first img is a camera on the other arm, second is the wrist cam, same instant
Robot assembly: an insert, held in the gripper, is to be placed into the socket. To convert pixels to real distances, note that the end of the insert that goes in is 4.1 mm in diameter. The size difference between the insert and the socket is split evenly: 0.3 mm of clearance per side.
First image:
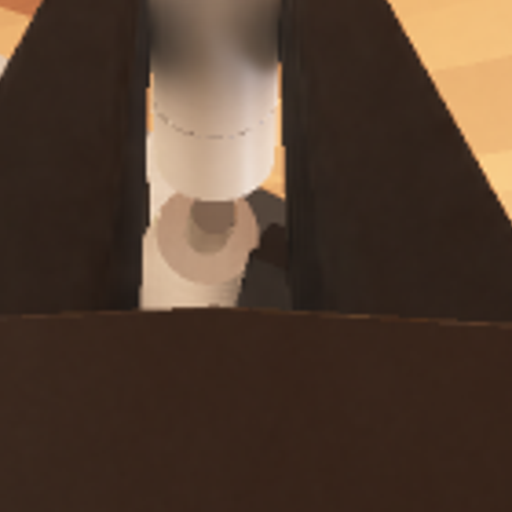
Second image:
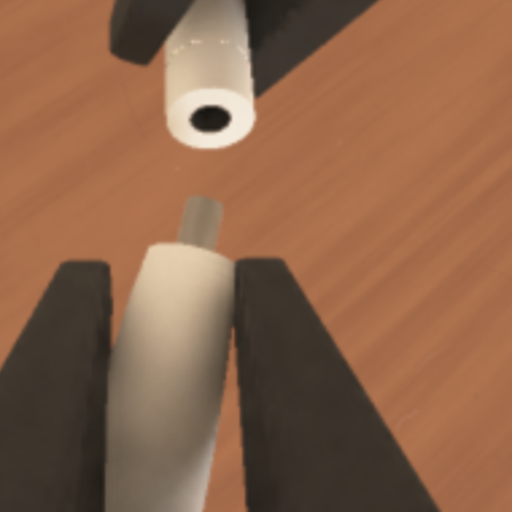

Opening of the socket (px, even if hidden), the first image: x=214, y=152
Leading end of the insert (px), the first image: x=214, y=212
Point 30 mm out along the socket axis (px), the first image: x=214, y=358
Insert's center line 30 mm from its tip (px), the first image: x=186, y=292
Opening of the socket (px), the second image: x=210, y=119
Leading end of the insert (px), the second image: x=205, y=203
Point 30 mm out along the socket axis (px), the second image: x=222, y=360
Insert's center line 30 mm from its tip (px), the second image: x=140, y=489
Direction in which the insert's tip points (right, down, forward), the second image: [0.23, -0.92, 0.31]
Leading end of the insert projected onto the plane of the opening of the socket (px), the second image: x=202, y=130
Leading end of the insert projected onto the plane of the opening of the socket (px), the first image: x=213, y=133
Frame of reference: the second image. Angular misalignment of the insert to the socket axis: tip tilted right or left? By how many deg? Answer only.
Right, 15°
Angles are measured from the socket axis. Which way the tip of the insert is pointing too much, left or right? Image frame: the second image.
It points too much to the right.
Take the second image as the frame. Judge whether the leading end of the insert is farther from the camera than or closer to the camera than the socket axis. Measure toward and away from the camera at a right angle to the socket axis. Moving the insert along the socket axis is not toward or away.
Farther
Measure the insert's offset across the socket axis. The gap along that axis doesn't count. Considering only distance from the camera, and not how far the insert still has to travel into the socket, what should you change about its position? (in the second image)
Move it closer to the camera
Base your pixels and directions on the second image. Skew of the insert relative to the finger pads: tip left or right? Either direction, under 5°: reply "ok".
Right
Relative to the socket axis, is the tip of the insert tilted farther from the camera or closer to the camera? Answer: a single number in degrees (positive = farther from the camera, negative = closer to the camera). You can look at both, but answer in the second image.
-17
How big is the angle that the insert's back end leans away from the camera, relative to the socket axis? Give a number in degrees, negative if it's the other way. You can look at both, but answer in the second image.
17
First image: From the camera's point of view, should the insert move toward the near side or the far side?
Toward the near side.
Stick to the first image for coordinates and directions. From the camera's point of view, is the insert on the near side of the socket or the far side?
The far side.
